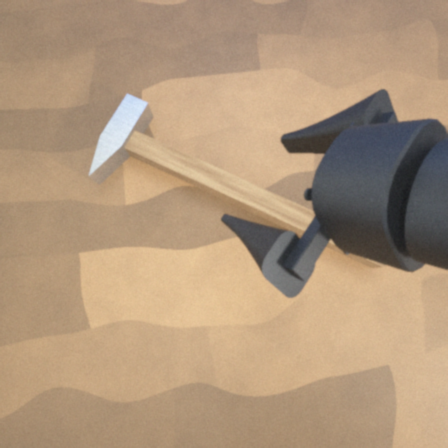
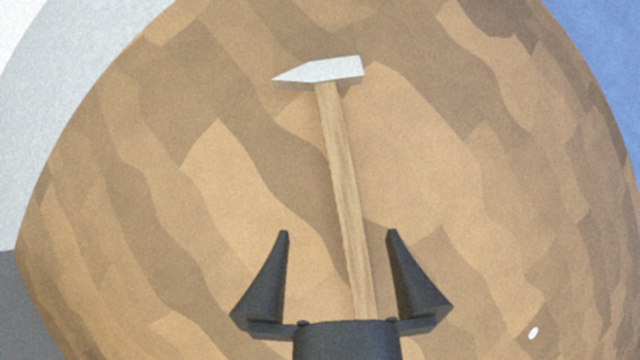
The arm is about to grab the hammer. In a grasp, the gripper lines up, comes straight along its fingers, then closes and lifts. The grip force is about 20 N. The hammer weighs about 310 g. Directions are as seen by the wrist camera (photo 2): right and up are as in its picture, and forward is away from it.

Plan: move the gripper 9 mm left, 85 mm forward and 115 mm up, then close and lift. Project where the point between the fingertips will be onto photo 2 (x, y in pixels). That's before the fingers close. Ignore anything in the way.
(321, 94)

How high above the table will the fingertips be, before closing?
10 mm

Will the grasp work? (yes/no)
yes
